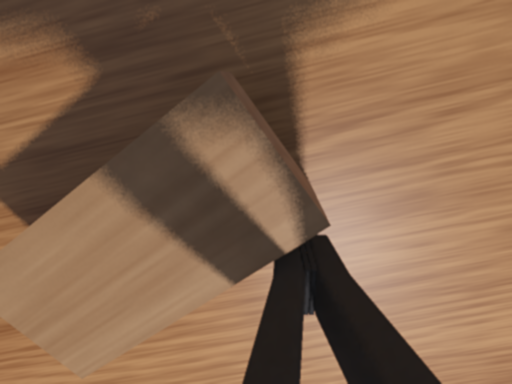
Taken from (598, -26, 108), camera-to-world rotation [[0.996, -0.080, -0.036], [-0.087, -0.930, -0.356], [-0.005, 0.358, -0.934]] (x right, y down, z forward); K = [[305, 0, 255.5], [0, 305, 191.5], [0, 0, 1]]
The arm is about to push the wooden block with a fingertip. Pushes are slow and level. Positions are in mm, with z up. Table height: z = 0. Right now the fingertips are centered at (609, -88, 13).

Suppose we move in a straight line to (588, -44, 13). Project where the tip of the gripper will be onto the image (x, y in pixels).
(229, 142)

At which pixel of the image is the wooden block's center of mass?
(155, 228)

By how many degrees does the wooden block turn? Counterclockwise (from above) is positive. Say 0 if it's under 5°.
37

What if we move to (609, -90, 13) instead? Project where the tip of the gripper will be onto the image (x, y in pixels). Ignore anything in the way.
(301, 261)

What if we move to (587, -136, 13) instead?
(253, 357)

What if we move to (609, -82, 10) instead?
(299, 237)

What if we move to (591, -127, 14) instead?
(260, 342)
